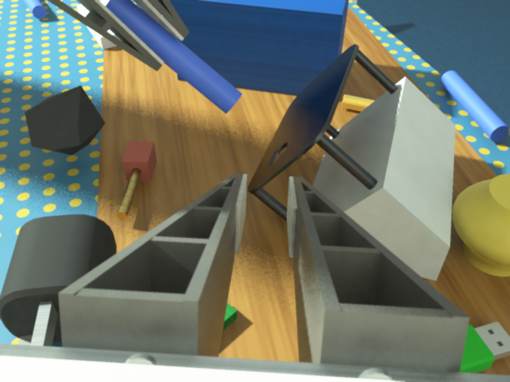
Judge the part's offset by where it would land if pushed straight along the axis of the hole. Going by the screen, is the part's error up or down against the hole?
The error is up on the screen.
